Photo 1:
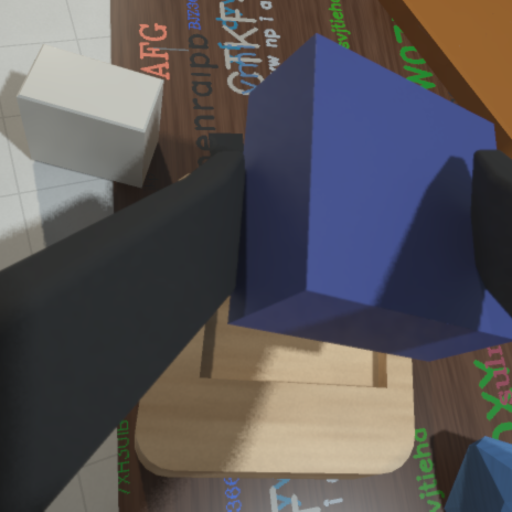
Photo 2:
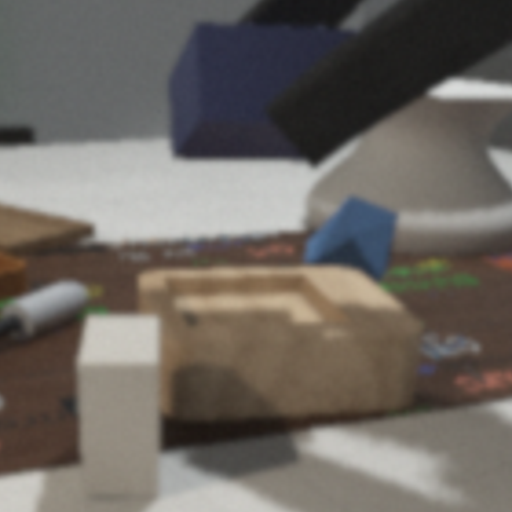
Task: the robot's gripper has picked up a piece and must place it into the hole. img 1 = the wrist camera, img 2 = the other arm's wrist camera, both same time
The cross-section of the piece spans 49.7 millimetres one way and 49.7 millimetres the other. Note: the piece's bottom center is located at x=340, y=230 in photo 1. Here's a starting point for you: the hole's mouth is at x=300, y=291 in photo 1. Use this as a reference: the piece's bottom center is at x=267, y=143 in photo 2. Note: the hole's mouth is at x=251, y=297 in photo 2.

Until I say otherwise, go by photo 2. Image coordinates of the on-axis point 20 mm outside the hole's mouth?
x=254, y=235
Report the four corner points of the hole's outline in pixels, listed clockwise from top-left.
x=162, y=277, x=303, y=273, x=351, y=320, x=187, y=326
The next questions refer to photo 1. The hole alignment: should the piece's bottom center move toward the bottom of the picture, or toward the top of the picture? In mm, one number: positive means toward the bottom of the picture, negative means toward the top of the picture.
-1.8
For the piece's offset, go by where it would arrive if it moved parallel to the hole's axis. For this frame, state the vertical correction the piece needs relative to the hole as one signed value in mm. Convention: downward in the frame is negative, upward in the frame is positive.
+1.8 mm
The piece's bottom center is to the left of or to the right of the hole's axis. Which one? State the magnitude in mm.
2.5 mm left
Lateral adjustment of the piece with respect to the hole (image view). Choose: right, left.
Right
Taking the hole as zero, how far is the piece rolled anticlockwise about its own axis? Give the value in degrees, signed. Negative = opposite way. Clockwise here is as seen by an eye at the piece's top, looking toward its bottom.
0
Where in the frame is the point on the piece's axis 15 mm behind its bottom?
x=385, y=206
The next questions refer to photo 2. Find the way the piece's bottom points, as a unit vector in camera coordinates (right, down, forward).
[0.03, 0.99, 0.13]
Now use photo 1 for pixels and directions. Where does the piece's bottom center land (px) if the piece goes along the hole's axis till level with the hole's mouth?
x=291, y=296
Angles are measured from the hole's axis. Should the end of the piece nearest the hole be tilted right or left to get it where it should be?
right
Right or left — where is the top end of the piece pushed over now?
It is pushed over to the right.
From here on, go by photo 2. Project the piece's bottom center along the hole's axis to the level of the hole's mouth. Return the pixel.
x=258, y=299
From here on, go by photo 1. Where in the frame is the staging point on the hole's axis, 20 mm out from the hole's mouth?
x=319, y=267
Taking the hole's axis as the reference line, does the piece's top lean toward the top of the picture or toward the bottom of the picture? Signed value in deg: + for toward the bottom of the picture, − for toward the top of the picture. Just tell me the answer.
0
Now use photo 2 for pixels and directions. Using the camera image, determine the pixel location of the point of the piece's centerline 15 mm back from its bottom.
x=265, y=91
